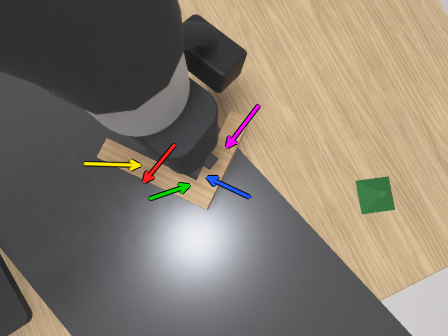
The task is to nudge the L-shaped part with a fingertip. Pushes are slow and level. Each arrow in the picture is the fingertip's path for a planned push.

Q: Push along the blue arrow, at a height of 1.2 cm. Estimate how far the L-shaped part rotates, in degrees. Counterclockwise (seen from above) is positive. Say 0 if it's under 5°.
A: 0
